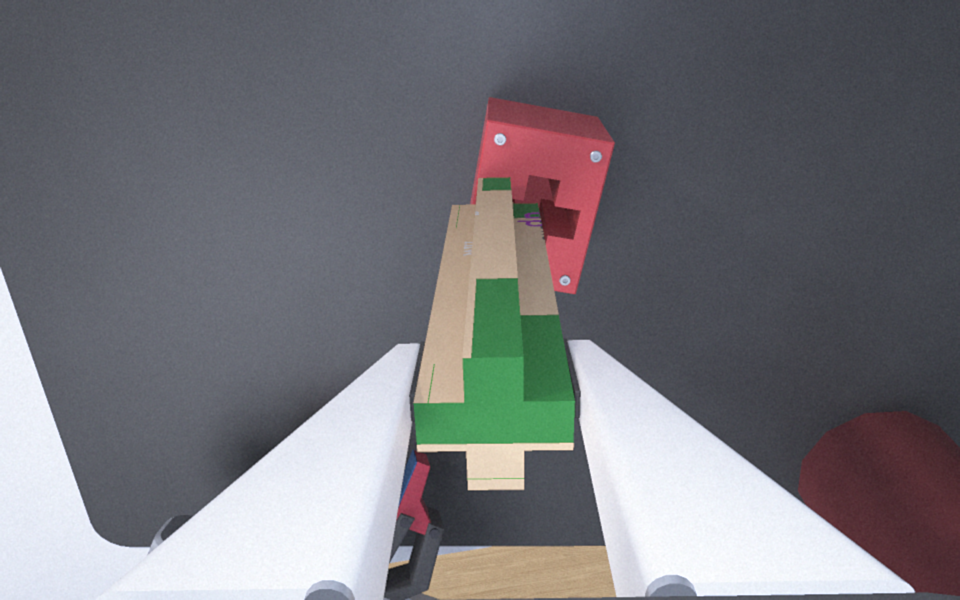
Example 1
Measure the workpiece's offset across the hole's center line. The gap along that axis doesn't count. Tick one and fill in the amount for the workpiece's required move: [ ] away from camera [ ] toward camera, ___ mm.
Away from camera, 1.9 mm

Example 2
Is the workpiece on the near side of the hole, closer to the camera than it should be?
Yes

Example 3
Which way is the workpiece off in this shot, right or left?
It's off to the left.

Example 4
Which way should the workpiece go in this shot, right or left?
It should go right.

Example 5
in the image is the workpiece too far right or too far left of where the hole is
too far left

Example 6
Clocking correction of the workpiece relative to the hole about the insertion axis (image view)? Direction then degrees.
CW 11.5 deg

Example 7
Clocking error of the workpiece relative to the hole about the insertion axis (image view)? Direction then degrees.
CCW 11.5 deg
